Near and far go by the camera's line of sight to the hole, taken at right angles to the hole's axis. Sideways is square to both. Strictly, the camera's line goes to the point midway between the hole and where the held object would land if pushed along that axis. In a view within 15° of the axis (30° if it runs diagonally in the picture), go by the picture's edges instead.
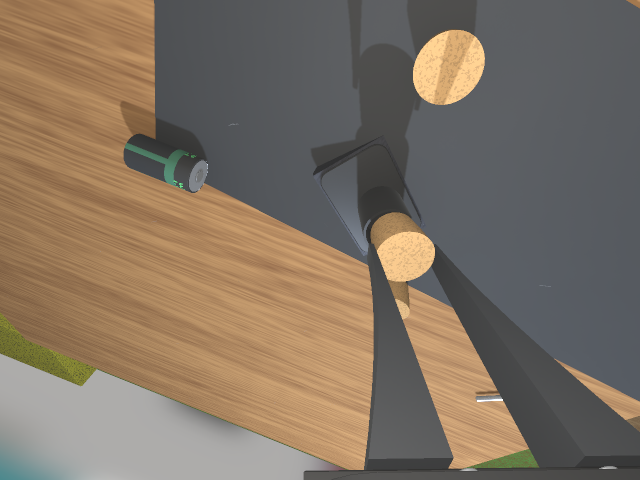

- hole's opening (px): x=389, y=232
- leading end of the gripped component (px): x=392, y=232
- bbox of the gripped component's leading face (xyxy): [370, 212, 415, 251]
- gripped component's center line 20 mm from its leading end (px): x=400, y=248
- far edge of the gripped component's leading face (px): x=399, y=249
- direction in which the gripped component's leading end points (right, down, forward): [-0.02, -0.51, 0.86]
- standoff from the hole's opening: 9.6 mm
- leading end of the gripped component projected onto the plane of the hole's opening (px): x=390, y=225
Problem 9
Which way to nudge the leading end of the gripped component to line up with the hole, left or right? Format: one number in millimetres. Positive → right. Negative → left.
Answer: -2.1
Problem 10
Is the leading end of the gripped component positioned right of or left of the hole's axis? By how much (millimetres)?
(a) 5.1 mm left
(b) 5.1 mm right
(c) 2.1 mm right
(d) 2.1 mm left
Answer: c
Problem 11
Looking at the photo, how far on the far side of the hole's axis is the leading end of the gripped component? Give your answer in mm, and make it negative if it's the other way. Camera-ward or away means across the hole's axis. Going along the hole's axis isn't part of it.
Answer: -5.3
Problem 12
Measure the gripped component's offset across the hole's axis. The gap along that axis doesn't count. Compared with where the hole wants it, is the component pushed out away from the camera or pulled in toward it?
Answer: Pulled in
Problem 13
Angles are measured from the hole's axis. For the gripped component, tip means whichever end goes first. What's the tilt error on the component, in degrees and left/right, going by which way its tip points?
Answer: 2° left
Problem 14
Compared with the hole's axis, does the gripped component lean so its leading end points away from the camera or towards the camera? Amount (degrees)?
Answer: 0°
